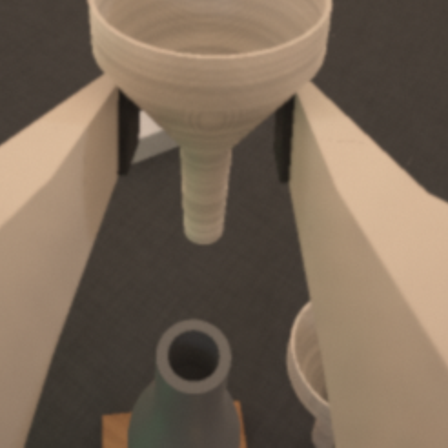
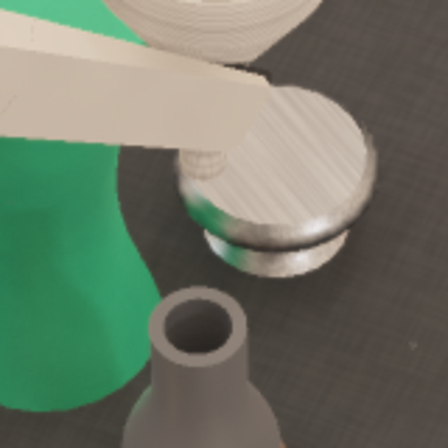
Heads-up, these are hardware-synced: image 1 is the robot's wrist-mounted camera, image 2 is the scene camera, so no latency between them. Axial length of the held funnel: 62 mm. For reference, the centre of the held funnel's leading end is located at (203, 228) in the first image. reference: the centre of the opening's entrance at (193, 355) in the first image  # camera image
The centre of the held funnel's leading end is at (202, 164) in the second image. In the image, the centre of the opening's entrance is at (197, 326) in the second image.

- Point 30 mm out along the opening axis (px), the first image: (201, 289)
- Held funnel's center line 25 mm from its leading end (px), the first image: (206, 145)
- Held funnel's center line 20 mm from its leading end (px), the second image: (205, 89)
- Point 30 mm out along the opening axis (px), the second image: (195, 235)
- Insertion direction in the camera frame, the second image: [-0.03, 0.62, 0.78]
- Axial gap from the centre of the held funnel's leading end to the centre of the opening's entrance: 50.1 mm
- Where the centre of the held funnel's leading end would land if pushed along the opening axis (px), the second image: (206, 321)
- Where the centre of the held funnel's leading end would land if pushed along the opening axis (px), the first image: (190, 347)
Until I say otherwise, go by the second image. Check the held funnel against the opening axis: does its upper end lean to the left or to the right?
Right
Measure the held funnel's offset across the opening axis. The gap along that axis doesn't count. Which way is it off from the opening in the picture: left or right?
Right
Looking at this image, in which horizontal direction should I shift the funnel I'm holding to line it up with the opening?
To the left.
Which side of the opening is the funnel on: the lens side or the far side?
the far side
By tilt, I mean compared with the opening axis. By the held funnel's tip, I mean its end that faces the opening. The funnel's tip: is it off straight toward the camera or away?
Toward, by 3°.
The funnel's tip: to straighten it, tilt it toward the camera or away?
Away, by 3°.
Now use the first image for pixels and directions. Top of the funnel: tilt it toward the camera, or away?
Toward
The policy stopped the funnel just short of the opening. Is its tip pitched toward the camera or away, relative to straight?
Its tip is pitched toward the camera.
